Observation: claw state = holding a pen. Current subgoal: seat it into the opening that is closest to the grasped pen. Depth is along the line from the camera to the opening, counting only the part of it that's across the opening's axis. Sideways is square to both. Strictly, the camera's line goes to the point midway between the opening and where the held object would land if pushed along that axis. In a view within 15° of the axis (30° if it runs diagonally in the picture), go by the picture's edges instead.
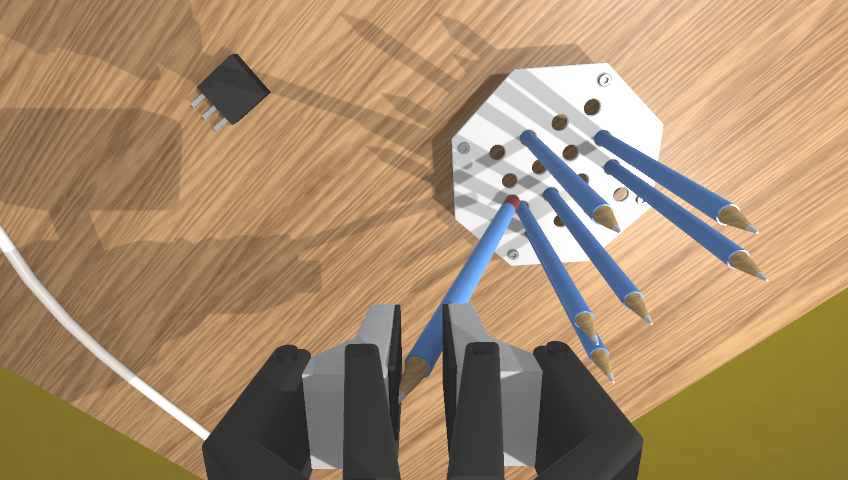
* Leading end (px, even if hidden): (512,200)
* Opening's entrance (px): (509,181)
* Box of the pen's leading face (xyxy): [507, 195, 518, 205]
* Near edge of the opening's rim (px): (506,174)
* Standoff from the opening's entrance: 31 mm
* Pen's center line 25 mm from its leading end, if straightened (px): (523,220)
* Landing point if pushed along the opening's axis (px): (502,181)
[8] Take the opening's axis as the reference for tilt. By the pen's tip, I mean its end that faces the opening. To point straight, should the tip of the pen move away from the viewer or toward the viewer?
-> toward
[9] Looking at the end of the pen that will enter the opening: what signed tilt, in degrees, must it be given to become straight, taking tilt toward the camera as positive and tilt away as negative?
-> 12°
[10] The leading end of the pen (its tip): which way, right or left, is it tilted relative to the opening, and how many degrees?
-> Right, 17°
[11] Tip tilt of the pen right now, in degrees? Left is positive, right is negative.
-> -17°
